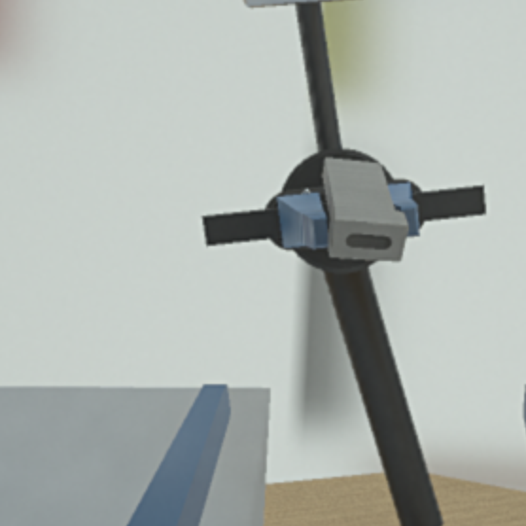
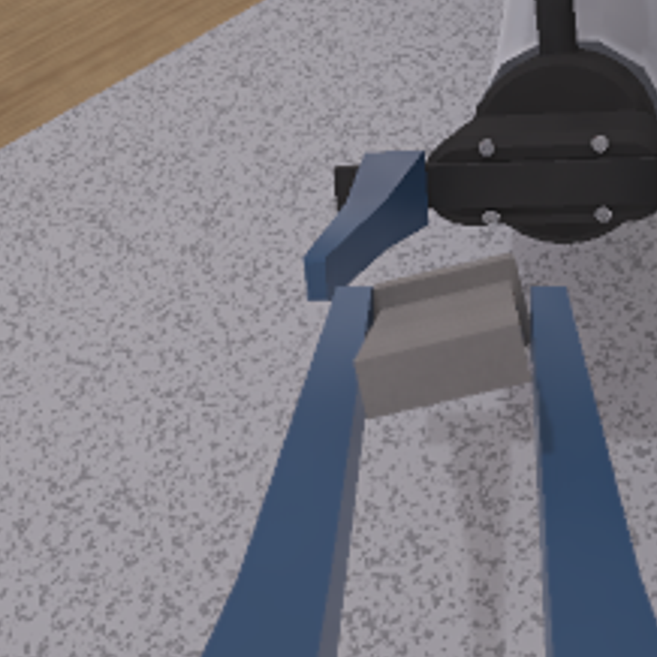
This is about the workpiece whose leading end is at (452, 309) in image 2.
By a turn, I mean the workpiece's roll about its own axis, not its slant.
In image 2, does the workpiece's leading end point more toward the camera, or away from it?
away
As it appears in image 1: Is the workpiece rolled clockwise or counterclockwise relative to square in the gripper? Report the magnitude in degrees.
13.1 deg clockwise
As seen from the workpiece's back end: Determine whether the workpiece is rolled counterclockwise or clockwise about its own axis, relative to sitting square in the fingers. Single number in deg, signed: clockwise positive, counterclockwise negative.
-13.1
